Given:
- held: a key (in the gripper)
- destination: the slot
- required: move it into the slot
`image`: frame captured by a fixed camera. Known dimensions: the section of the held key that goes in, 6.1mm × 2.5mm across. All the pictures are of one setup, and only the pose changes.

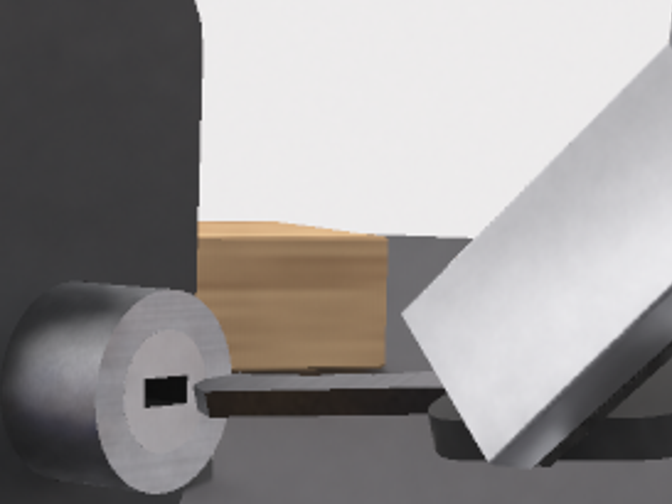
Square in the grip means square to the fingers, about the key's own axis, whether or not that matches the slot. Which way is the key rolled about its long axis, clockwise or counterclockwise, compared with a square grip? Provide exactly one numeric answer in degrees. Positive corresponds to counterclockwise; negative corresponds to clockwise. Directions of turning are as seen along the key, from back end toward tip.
23
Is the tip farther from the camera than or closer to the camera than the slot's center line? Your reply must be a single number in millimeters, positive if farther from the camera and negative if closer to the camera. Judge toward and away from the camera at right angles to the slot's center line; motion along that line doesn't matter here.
-2.3

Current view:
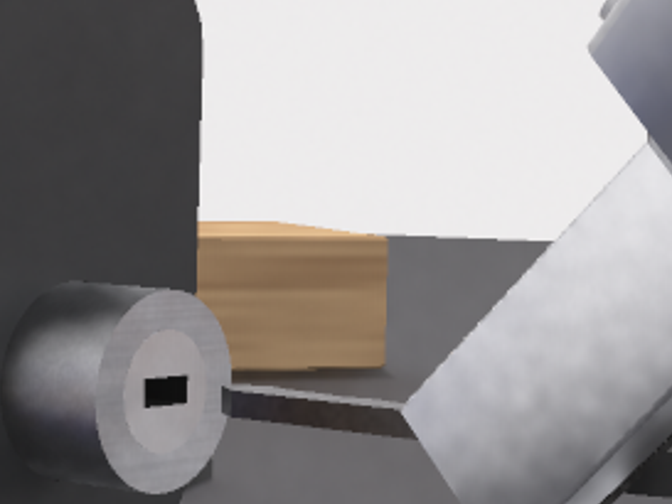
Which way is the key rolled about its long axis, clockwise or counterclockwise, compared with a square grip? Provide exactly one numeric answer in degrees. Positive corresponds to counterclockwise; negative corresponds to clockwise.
0
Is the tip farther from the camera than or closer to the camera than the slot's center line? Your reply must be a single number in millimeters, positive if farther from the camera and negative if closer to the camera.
0.0

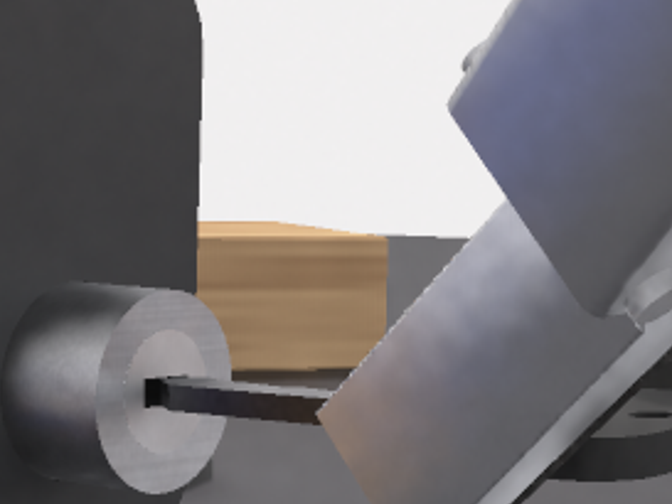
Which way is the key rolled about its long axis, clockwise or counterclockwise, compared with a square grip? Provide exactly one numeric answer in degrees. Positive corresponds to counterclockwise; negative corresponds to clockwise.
-2

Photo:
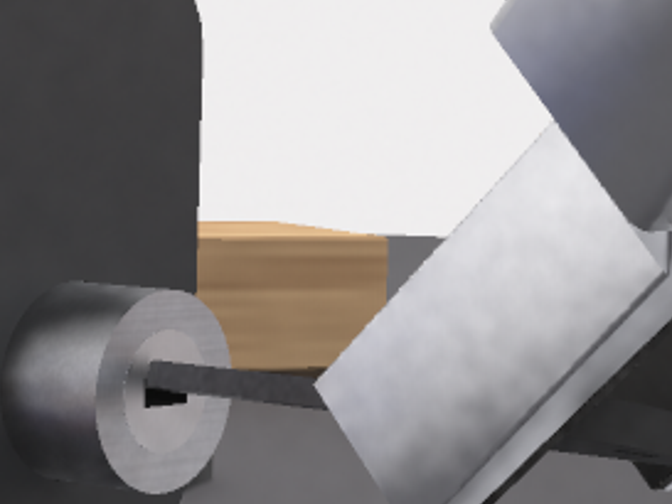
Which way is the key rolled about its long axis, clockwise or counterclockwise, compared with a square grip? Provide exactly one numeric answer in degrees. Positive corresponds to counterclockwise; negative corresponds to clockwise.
-11
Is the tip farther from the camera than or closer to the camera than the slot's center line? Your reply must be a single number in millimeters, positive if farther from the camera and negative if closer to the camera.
-2.5

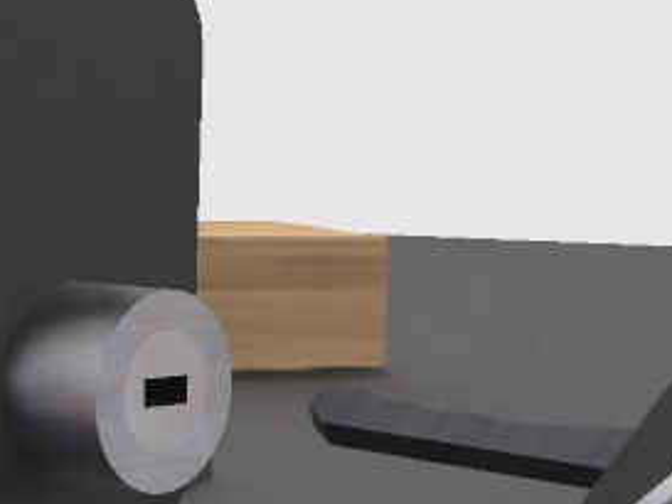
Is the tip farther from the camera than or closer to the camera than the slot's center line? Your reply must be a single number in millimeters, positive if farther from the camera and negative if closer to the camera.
0.0

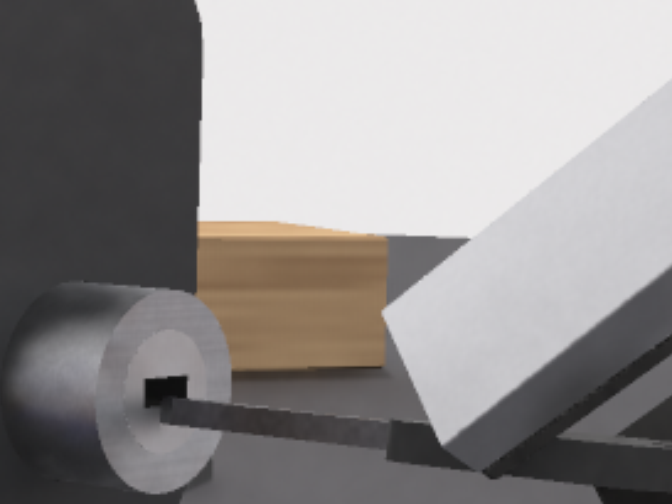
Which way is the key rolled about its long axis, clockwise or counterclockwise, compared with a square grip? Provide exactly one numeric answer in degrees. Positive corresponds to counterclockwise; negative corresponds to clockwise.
20

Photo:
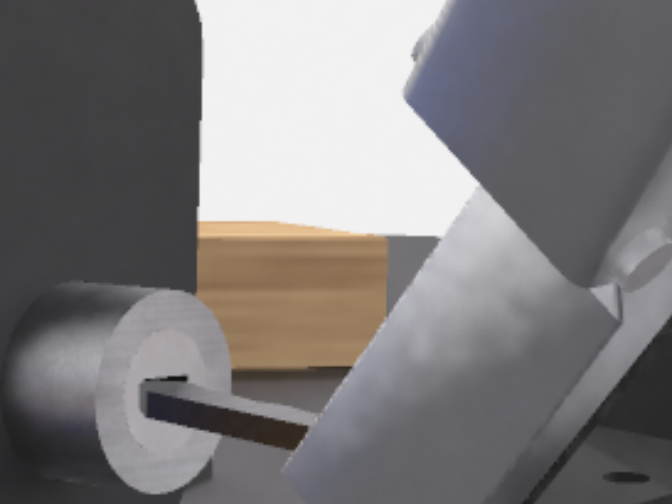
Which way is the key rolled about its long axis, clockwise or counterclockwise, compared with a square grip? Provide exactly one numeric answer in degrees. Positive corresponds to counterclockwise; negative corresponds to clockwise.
0
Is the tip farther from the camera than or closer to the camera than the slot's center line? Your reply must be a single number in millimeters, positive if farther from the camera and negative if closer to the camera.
-6.7

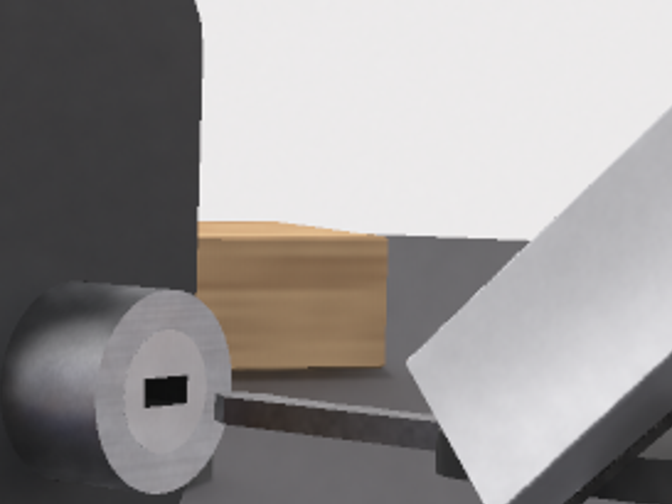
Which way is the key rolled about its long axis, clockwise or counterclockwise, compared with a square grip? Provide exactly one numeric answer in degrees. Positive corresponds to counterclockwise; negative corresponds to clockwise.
11
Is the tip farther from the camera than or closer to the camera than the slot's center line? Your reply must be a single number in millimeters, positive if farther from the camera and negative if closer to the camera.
-4.9
